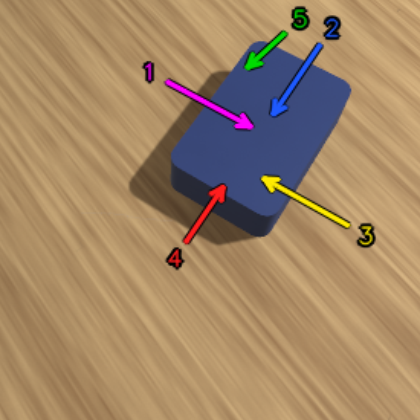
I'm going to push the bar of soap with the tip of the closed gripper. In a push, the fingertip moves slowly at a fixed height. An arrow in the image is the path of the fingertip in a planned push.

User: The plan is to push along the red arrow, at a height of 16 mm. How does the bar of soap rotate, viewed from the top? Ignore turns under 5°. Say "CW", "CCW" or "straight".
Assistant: straight
